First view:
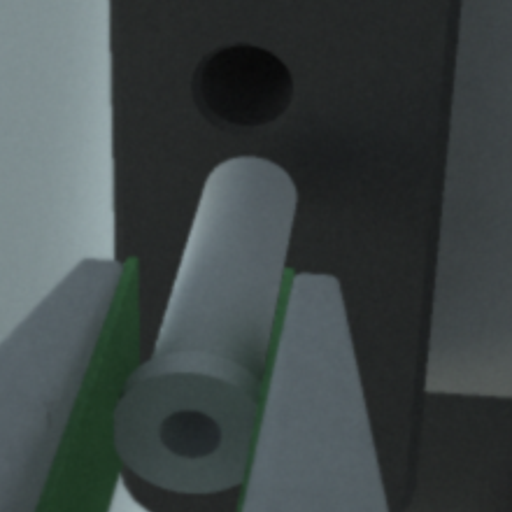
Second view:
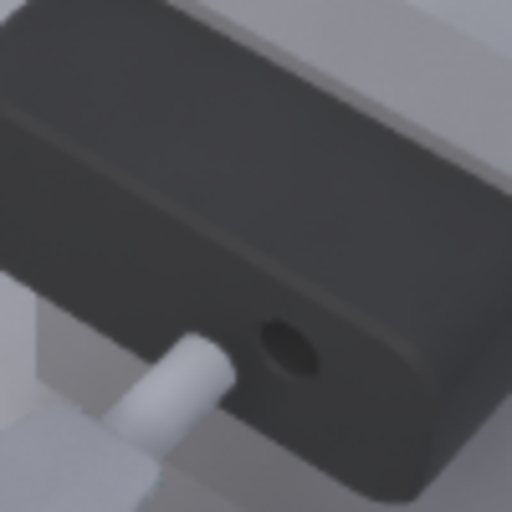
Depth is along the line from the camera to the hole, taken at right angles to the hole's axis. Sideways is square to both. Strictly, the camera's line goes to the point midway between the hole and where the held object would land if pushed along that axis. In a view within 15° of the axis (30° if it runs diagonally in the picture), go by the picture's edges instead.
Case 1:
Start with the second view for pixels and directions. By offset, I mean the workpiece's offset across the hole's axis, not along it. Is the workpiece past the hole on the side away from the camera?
Yes
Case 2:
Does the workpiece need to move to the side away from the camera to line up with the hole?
No
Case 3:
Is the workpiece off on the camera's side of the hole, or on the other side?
the other side
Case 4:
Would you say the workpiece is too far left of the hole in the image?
Yes
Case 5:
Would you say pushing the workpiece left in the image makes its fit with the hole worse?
Yes
